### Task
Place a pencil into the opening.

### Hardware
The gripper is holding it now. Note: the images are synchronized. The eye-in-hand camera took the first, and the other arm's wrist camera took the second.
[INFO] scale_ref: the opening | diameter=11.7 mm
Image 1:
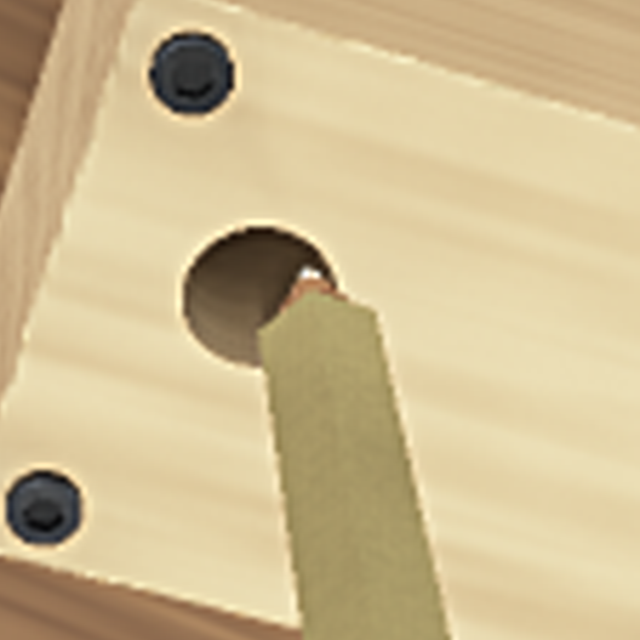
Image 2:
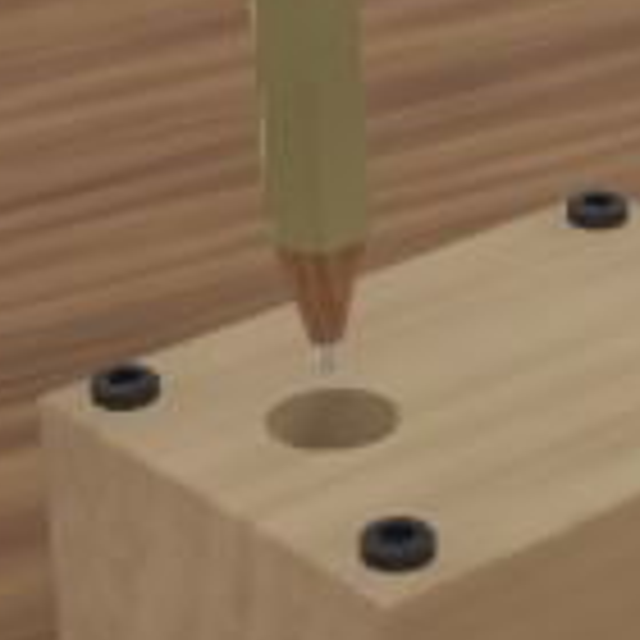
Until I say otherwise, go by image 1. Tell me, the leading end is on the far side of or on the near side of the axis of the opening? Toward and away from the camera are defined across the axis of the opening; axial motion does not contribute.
near side

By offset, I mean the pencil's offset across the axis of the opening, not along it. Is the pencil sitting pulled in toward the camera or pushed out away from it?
Pulled in toward the camera, 2.1 mm.

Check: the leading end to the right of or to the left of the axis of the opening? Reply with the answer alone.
right

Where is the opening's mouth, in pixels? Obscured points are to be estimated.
[259, 297]

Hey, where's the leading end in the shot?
[308, 275]

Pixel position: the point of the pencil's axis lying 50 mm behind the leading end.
[371, 611]

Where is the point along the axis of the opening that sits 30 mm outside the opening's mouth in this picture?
[288, 485]

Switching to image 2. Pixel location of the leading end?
[328, 373]

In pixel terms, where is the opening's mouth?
[332, 418]

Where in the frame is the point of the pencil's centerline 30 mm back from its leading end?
[306, 45]

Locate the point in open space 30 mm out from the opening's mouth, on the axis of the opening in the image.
[315, 87]

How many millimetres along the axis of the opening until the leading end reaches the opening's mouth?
2.1 mm

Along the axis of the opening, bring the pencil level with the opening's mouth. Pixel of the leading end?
[329, 395]

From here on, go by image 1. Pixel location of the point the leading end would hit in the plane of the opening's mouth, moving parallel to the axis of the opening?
[306, 264]
